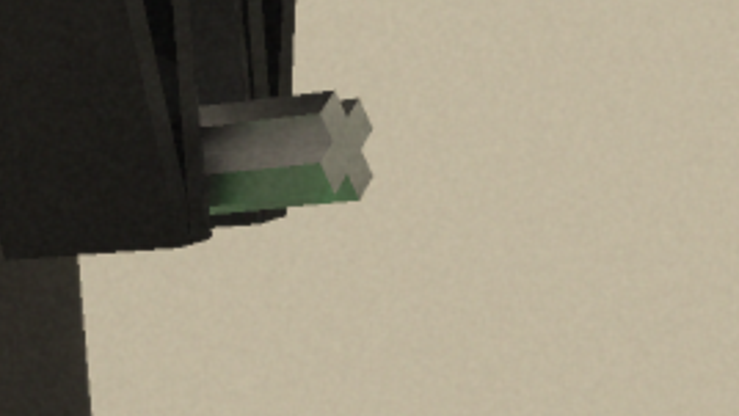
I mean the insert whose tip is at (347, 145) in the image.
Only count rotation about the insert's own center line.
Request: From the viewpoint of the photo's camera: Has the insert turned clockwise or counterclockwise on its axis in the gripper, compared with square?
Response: Counterclockwise

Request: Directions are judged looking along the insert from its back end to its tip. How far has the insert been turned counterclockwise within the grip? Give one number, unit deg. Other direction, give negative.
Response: -30.5
